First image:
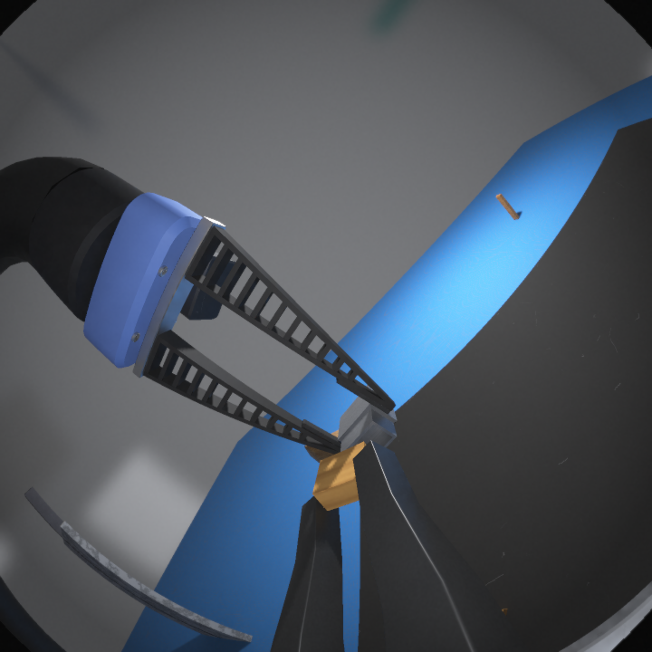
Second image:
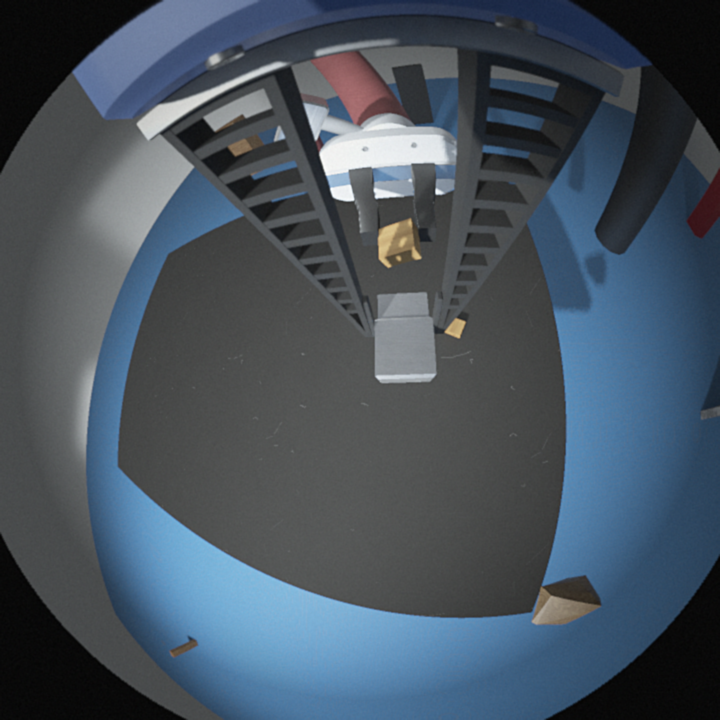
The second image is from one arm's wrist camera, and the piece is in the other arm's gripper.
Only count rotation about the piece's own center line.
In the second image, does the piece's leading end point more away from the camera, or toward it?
Toward
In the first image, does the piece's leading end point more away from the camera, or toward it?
Away
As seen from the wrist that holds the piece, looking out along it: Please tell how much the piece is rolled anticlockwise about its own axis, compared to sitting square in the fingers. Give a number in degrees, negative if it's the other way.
-23
